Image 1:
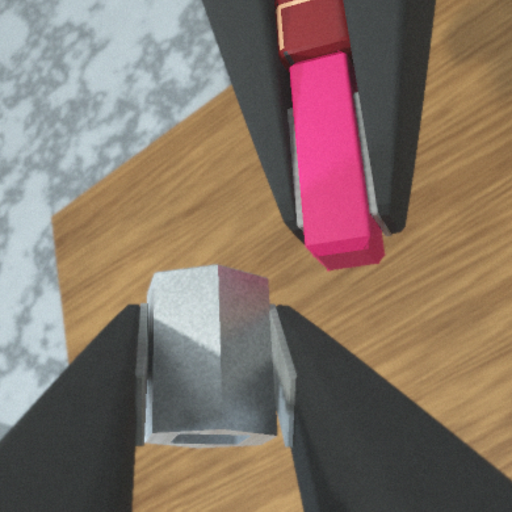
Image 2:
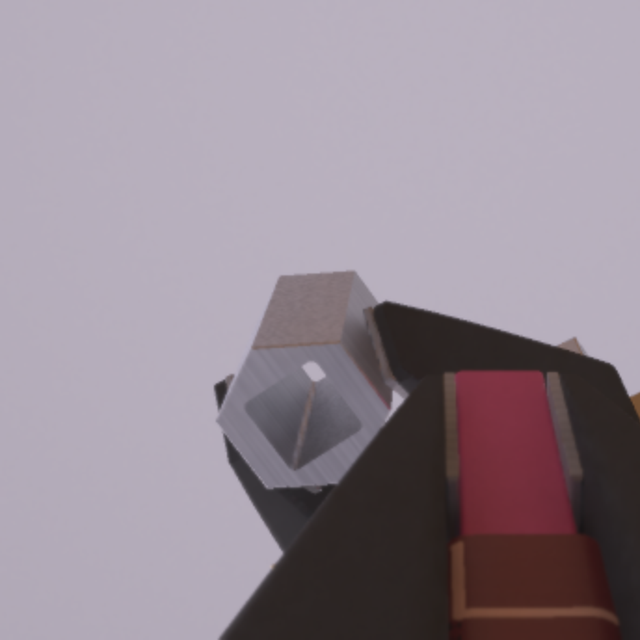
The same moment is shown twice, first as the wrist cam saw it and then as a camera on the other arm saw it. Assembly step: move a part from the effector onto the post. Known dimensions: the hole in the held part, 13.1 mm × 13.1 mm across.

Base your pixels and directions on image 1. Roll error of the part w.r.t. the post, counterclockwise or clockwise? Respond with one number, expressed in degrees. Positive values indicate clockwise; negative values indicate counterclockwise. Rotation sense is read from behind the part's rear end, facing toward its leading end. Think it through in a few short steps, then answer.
Across its leading end, its midline runs from [150, 282] to [260, 287]
Matched to the post, that would run from [156, 292] to [258, 277]
So it's rolled about 34° clockwise
Answer: 34

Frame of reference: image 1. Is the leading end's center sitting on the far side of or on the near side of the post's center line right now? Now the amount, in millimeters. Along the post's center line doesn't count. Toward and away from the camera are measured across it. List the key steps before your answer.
Image 1: leading end at [206, 284], post at [346, 260]
Image 2: leading end at [303, 416], post at [497, 406]
Let g be the gap along the axis, d the offset away from image 1's camera, and s the offset to the right in image 1
s ≈ -27.9 mm
In image 1 it looks 2.8 mm out along the axis: 0.95 g + 0.32 d + 0.03 s = 2.8
In image 2 it looks 1.6 mm out along the axis: 0.46 g + 0.87 d + 0.18 s = 1.6
Solving: g = 1.5 mm, d = 6.8 mm
Answer: far side, 6.8 mm
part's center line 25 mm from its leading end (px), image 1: [208, 415]
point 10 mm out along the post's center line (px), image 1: [352, 312]
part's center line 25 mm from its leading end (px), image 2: [320, 345]
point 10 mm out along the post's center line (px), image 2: [494, 375]
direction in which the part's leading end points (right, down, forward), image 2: [0.00, 0.18, -0.98]
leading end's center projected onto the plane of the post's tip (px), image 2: [301, 421]
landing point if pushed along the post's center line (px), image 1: [205, 277]
